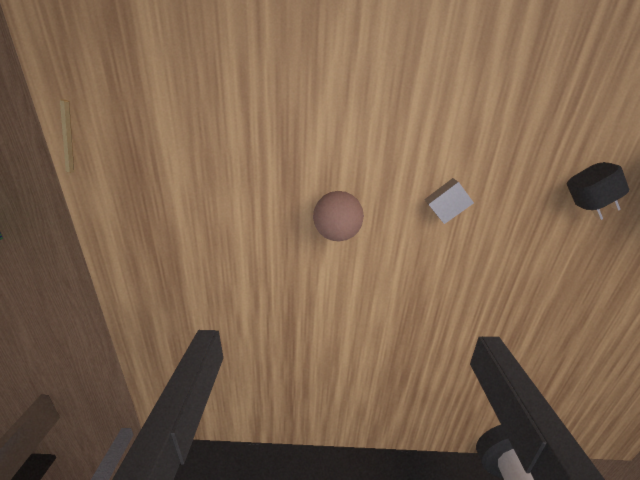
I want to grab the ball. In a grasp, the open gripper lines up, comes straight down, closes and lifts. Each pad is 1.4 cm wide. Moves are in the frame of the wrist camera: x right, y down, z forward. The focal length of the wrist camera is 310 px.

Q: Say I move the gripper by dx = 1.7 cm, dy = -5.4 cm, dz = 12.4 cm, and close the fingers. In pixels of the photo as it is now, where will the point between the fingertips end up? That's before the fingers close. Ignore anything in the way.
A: (355, 221)

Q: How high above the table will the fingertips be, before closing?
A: 2.2 cm

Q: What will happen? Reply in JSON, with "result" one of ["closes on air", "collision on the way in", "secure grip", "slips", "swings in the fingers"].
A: {"result": "secure grip"}

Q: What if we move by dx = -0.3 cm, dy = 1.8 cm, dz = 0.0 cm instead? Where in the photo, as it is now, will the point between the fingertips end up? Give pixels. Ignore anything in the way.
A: (338, 395)

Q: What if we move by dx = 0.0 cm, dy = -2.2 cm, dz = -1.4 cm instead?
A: (350, 295)
